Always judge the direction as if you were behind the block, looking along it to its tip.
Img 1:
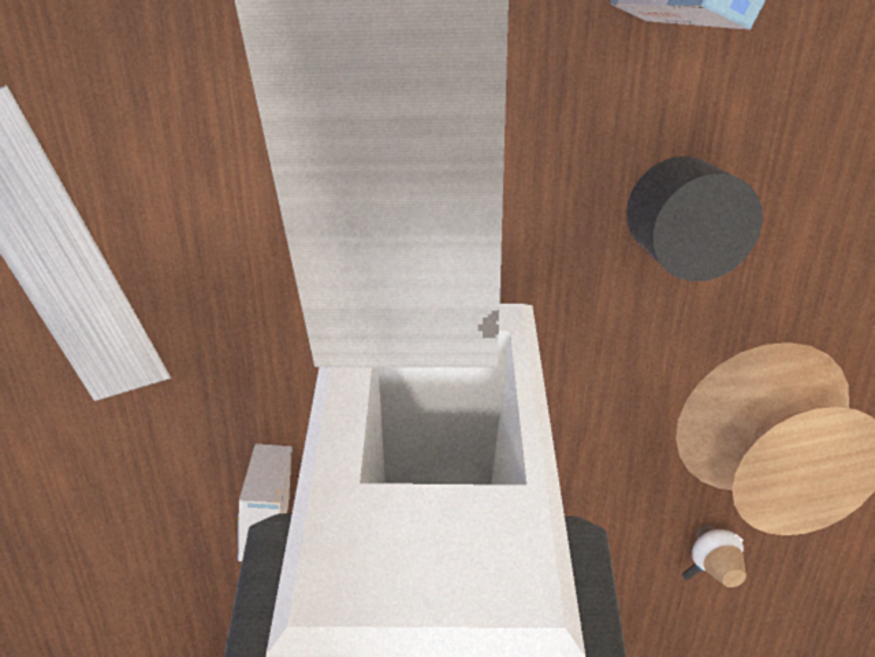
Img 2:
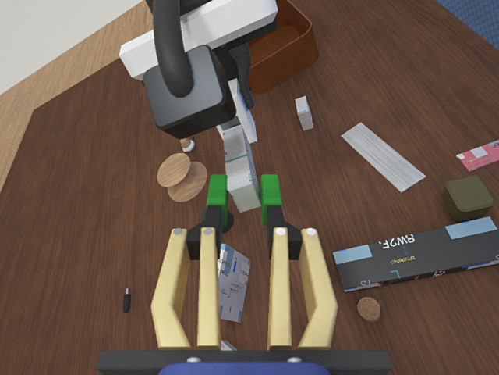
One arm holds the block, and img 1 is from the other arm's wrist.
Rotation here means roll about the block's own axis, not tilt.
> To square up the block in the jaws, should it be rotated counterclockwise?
No
